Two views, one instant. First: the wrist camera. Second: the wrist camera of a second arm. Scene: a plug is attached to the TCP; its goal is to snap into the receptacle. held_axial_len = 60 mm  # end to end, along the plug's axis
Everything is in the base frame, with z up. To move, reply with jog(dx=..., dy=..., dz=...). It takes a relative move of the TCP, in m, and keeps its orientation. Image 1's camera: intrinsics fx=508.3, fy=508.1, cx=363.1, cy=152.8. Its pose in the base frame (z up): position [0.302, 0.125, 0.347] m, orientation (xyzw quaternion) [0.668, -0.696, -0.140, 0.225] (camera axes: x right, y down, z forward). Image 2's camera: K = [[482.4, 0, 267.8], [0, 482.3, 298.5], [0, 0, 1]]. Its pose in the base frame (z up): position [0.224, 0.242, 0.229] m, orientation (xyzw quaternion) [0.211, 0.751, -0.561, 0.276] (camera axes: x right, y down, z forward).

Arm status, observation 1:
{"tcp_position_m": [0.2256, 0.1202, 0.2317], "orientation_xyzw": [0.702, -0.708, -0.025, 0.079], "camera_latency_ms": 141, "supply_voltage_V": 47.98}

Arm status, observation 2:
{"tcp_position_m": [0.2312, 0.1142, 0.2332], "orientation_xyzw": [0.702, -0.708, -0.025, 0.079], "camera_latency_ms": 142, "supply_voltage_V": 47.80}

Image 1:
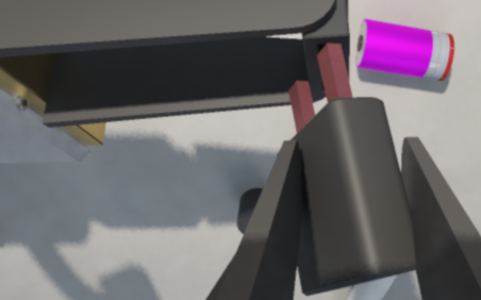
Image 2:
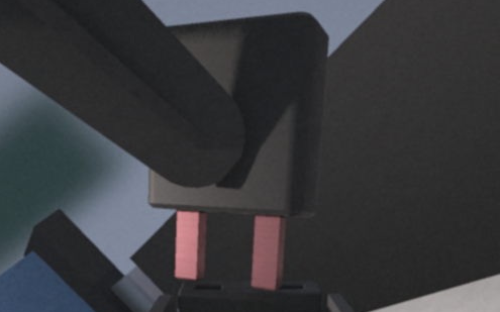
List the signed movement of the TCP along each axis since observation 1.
[0.0056, -0.0060, 0.0015]
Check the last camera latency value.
142 ms
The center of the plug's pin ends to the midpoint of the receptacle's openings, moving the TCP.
jog(dx=-0.0030, dy=-0.0048, dz=-0.0054)
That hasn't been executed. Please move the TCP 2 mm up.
jog(dx=0.0000, dy=0.0000, dz=0.0020)
